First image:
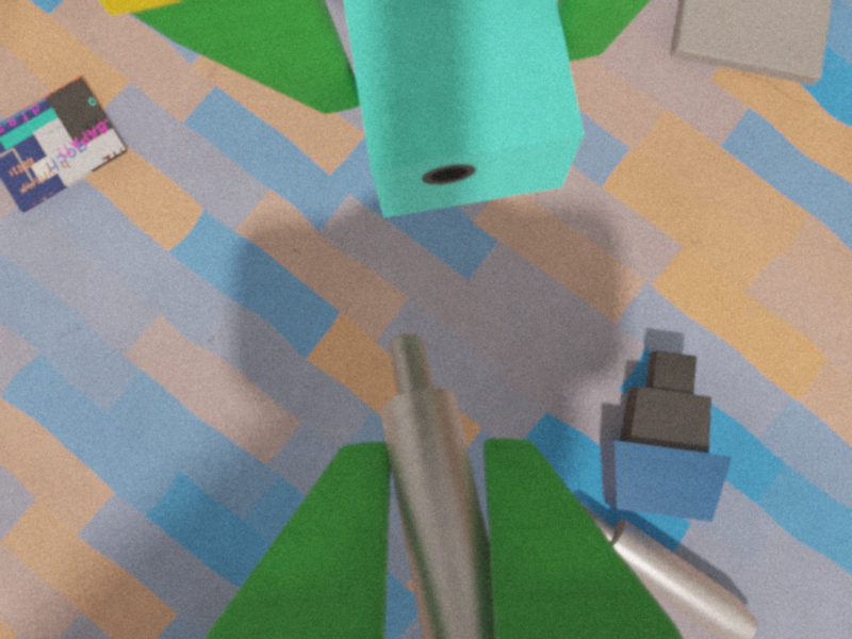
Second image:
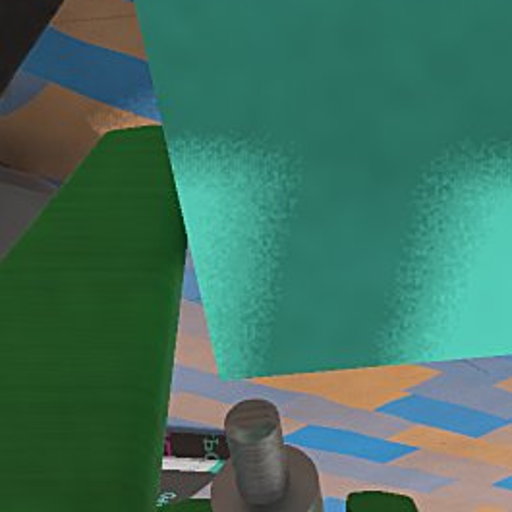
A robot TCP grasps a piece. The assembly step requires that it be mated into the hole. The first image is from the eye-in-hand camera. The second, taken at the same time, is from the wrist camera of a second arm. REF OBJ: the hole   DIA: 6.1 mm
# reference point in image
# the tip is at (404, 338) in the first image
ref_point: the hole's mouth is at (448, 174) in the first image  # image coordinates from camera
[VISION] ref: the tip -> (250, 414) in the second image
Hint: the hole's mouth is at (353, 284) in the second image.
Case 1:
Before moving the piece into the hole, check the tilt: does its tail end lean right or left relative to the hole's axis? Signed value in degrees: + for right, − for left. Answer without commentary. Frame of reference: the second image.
+1
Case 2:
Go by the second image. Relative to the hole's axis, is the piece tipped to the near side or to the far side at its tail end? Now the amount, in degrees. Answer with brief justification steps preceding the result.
Tip at (250, 414)
10 mm back along its center line: (263, 480)
If it were straight, that would be at (258, 454)
The difference has a component of 28.3 px to the near side
At about 9.42 px/mm, that's 28.3 / 9.42 = 3.0 mm
Its tail end leans asin(3.0 / 10) = 17° that way, so its tip points to the far side
Final answer: 17° to the near side
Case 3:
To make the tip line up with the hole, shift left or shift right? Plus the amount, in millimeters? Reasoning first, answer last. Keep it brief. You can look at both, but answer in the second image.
Tip at (250, 414), hole at (353, 284)
Gap along the axis ≈ 24.6 mm
Pushed straight in, it lands at (227, 297)
Its miss has a component of 126.9 px left
Scale that way ≈ 11.52 px/mm
Offset = 126.9 / 11.52 = 11.0 mm
Final answer: 11.0 mm right
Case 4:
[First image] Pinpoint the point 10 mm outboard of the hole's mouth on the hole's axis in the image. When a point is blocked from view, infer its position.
(459, 235)
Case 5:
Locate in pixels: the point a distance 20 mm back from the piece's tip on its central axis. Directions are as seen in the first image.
(430, 462)
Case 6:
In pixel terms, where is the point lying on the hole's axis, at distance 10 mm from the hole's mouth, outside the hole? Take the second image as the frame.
(357, 336)
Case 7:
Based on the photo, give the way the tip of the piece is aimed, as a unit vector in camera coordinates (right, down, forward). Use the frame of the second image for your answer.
[-0.07, -0.84, -0.53]
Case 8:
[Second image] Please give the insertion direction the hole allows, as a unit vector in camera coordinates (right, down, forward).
[0.00, -0.65, -0.76]
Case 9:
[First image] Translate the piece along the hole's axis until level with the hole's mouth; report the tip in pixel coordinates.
(379, 186)
